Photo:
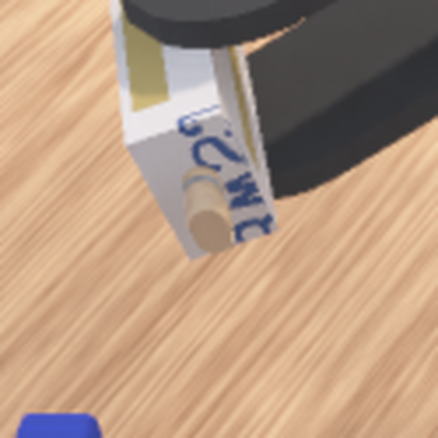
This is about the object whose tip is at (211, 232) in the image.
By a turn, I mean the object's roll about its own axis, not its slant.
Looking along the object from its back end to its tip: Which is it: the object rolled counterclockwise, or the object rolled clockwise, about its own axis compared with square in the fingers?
clockwise
